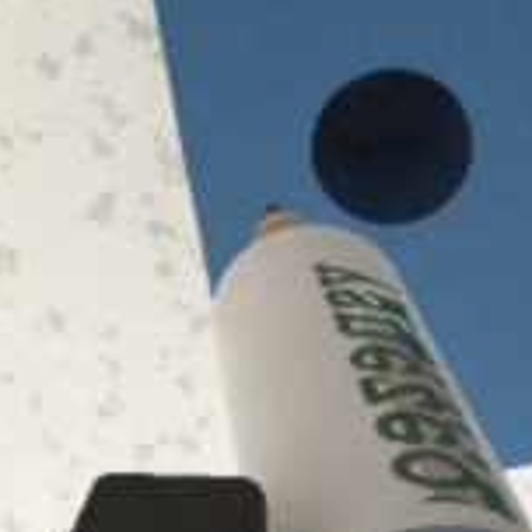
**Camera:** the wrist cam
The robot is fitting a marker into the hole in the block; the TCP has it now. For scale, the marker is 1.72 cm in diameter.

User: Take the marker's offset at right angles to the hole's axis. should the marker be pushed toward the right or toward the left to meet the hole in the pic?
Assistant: toward the right
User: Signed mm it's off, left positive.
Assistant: 15.1 mm
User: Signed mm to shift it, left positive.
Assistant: -15.1 mm
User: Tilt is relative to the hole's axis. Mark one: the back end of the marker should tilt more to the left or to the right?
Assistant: left
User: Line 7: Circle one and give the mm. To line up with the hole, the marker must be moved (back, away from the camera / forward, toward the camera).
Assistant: Back, away from the camera, 3.4 mm
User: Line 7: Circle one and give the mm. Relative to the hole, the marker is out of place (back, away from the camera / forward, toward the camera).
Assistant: Forward, toward the camera, 3.4 mm
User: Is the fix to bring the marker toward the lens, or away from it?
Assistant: Away from the lens, 3.4 mm.
